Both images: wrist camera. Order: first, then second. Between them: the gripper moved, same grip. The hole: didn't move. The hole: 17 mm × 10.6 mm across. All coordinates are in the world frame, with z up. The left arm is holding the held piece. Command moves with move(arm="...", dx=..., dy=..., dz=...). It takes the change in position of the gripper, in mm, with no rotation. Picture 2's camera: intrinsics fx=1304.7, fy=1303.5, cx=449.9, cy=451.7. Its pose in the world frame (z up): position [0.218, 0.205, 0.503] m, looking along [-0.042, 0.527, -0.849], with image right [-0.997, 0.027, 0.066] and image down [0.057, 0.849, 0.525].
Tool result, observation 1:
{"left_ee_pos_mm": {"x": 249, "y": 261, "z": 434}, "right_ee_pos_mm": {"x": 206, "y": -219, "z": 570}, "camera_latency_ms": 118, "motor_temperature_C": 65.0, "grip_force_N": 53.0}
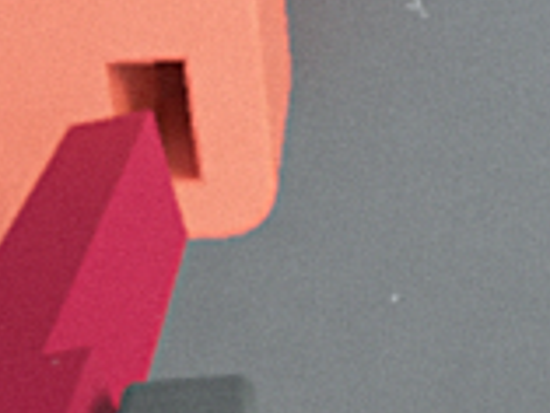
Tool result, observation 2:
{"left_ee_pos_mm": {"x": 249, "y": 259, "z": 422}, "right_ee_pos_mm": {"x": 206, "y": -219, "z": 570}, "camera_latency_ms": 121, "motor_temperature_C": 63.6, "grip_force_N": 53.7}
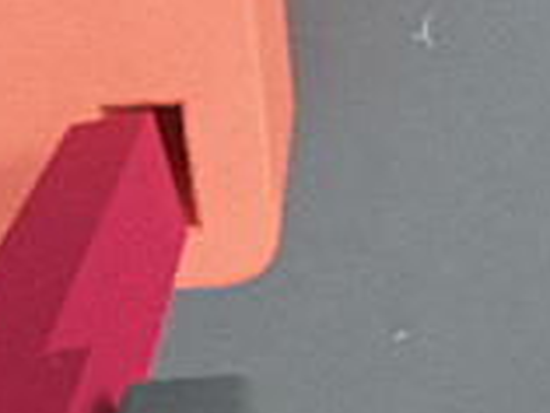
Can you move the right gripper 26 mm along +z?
move(arm="right", dx=0, dy=0, dz=26)
